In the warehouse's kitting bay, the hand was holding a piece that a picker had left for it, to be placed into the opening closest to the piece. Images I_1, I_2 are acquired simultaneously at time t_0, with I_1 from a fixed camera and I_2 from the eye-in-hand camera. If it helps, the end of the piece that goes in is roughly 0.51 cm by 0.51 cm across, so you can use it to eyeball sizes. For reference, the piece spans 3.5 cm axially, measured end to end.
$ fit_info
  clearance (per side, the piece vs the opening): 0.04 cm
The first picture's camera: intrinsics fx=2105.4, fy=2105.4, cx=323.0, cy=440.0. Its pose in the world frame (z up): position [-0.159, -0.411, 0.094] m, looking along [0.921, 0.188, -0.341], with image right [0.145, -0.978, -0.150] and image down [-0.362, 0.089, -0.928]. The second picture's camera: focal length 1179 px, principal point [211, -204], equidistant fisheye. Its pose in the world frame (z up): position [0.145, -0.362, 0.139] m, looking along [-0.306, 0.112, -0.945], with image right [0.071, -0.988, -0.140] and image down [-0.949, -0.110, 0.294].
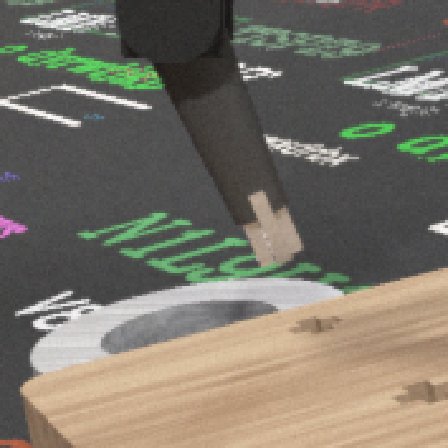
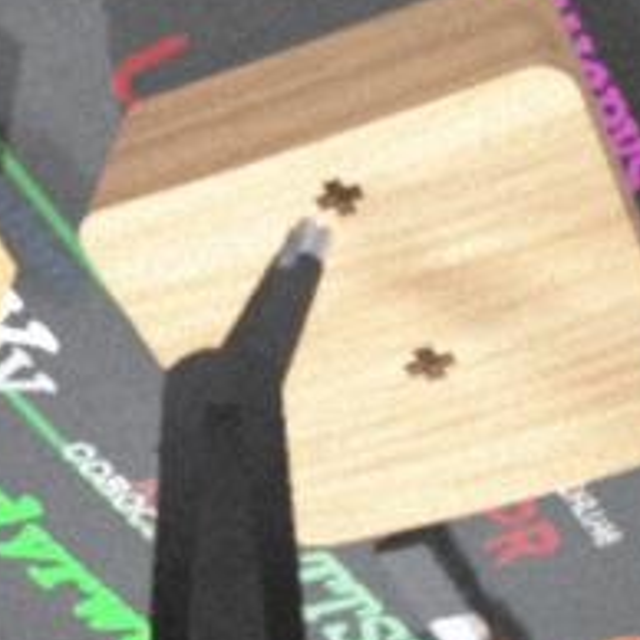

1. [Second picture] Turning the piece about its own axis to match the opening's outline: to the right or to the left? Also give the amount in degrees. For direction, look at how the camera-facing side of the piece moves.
10 degrees left

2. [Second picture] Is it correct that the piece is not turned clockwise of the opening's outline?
No

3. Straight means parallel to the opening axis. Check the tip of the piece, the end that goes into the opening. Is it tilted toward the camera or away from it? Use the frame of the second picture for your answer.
Toward the camera

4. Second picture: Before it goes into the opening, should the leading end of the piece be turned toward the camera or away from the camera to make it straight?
away
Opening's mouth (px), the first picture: [314, 325]
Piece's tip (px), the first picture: [281, 256]
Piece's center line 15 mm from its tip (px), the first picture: [227, 134]
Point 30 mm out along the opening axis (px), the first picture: [272, 57]
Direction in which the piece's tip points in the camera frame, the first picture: [0.37, 0.84, 0.40]
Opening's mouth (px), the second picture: [339, 198]
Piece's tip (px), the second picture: [312, 231]
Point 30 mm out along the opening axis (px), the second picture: [323, 376]
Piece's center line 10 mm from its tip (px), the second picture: [284, 292]
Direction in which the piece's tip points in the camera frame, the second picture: [0.36, -0.37, 0.86]
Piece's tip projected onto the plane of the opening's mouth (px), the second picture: [317, 190]
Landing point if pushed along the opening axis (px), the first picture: [292, 325]

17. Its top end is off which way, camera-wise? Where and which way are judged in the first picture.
Toward the camera.
